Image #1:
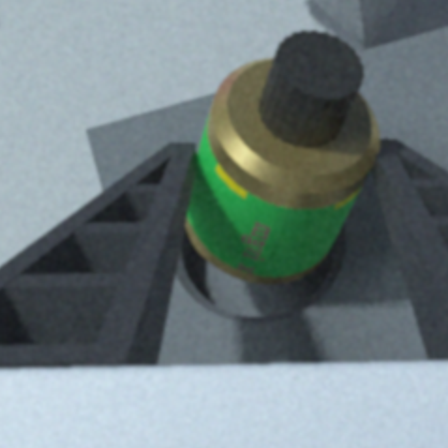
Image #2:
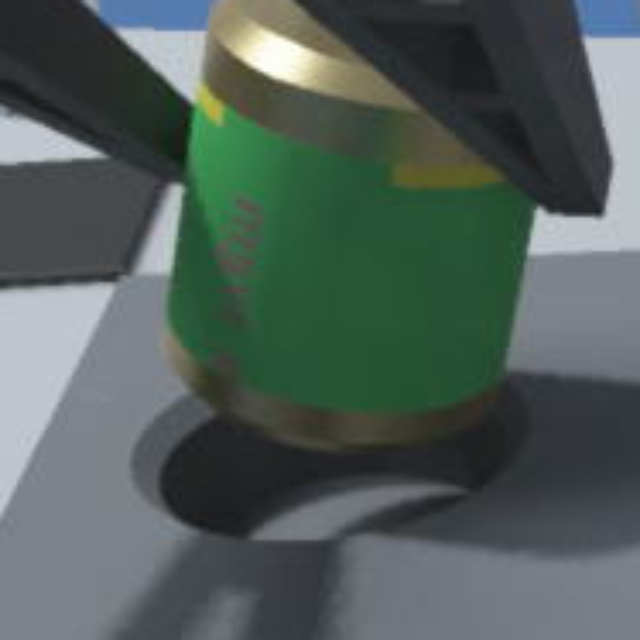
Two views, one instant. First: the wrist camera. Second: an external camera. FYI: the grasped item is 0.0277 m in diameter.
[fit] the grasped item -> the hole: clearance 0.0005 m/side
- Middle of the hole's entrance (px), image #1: (257, 239)
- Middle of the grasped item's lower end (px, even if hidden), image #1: (256, 222)
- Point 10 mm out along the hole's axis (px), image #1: (256, 213)
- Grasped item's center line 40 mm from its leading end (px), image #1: (314, 79)
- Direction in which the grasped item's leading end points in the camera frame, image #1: [-0.22, 0.64, 0.73]
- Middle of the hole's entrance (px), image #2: (330, 437)
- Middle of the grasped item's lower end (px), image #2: (329, 381)
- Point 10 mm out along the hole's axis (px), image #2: (316, 327)
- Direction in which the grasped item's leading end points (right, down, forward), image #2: [-0.18, 0.91, 0.37]
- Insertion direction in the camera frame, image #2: [0.08, 0.92, 0.38]
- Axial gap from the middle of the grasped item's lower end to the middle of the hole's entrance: 5 mm
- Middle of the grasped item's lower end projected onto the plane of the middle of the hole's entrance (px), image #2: (335, 431)
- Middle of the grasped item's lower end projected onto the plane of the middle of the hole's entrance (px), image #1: (257, 234)
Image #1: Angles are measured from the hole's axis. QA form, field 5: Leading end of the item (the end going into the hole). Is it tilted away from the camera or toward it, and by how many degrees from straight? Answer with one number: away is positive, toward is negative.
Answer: -5°
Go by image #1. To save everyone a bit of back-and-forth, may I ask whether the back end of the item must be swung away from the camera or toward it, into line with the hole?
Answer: Toward
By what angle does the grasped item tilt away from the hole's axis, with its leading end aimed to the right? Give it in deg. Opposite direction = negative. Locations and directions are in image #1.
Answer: -14
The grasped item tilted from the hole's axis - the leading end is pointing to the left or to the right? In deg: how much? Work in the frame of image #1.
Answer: Left, 14°
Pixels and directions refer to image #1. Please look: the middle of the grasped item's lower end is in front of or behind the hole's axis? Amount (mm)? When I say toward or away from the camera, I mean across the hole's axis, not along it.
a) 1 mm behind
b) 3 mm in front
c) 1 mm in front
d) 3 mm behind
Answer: a
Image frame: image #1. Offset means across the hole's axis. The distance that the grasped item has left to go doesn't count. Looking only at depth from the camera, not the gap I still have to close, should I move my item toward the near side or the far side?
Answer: Toward the near side.
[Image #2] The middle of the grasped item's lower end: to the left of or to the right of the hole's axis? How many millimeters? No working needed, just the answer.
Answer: 0 mm
